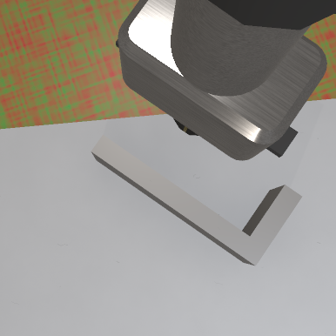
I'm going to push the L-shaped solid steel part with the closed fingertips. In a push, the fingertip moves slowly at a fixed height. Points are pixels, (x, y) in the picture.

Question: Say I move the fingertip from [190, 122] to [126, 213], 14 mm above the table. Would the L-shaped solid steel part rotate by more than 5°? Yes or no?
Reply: Yes
